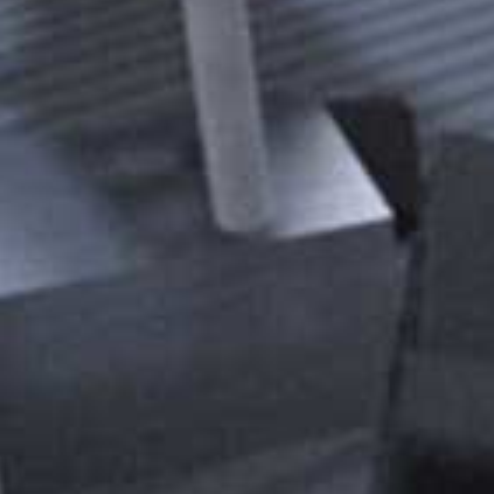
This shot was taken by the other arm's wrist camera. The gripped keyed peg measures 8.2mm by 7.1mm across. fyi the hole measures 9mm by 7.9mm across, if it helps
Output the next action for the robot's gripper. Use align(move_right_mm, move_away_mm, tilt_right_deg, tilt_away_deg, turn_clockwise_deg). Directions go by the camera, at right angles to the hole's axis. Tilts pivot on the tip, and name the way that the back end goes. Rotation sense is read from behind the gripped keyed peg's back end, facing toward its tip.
align(-5.0, 31.6, 2, 0, -1)
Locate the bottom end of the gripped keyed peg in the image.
[244, 216]
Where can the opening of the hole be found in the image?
[200, 154]
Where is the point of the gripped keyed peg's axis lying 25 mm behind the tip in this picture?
[217, 33]
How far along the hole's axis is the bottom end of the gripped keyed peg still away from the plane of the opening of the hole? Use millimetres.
8 mm
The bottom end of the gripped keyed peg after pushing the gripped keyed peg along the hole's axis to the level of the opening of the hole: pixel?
[250, 268]
